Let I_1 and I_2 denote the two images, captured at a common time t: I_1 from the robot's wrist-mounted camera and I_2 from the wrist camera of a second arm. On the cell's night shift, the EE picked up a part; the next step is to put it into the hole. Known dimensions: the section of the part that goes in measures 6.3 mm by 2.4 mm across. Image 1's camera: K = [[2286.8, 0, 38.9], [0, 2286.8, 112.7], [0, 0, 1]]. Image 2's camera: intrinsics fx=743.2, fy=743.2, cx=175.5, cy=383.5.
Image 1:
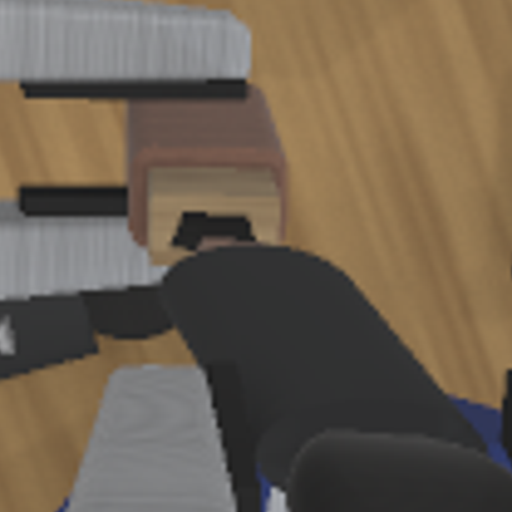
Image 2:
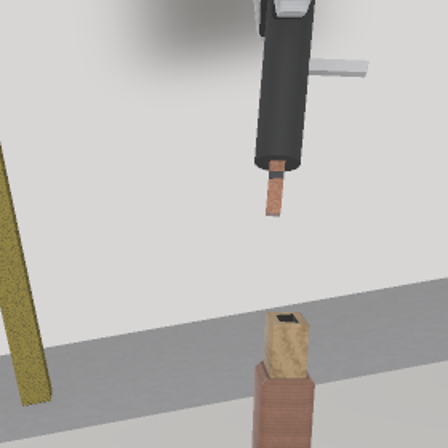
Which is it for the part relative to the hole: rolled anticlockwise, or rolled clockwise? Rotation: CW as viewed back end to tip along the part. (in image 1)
clockwise
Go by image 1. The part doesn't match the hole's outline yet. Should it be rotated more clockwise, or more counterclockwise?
It should be rotated more counterclockwise.
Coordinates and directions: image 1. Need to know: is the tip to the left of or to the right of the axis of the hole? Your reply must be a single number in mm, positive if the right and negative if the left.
0.9
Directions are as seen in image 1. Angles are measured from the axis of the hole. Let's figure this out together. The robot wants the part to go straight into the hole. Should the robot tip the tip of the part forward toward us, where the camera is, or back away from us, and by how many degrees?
Back away from us, 6 degrees.
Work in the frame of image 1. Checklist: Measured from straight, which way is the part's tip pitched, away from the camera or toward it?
The tip is pitched 6° toward the camera.
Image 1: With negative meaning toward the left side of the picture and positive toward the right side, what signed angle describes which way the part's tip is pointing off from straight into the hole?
-10°
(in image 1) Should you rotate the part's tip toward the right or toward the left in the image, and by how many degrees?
Toward the right, 10°
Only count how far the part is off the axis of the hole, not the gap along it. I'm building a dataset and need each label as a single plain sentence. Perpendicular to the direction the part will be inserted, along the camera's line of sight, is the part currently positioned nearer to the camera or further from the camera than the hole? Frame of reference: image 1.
It is positioned nearer to the camera.
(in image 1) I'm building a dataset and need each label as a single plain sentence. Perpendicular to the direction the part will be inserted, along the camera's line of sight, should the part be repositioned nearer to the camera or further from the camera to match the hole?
It should be repositioned further from the camera.
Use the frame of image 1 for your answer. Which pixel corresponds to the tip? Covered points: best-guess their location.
[230, 254]
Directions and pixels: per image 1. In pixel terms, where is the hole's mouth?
[214, 231]
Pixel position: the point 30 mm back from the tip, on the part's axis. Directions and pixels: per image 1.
[352, 426]
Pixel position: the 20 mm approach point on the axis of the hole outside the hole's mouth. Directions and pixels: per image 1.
[228, 307]
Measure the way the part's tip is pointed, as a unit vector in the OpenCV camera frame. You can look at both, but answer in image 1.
[-0.16, -0.28, 0.94]
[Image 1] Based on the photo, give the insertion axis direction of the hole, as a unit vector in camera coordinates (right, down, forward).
[0.02, -0.22, 0.98]
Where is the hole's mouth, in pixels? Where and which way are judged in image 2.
[286, 318]
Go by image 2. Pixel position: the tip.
[272, 214]
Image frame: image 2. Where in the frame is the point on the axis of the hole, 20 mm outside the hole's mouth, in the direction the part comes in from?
[293, 195]
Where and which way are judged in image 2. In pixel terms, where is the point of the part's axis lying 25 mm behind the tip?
[286, 53]
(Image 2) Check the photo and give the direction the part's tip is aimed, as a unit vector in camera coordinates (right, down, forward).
[-0.07, 0.99, 0.11]
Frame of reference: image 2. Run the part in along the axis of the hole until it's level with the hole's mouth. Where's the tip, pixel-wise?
[268, 317]
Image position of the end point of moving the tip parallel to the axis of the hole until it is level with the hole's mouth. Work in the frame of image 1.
[218, 194]
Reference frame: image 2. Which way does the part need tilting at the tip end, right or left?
Right
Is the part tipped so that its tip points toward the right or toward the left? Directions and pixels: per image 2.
Its tip points toward the left.
